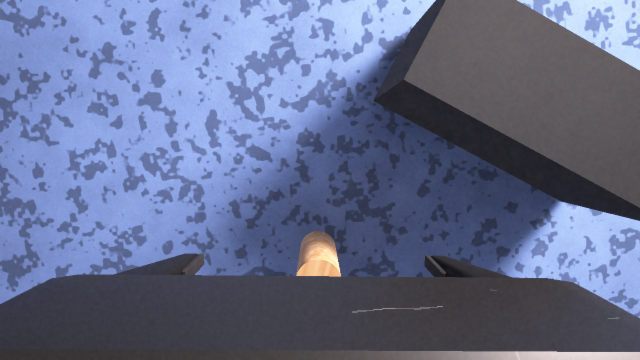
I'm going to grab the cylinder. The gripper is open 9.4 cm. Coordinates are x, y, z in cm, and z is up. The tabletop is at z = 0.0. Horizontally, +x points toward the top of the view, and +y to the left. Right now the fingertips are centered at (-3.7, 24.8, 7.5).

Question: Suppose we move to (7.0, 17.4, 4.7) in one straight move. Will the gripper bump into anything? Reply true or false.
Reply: true
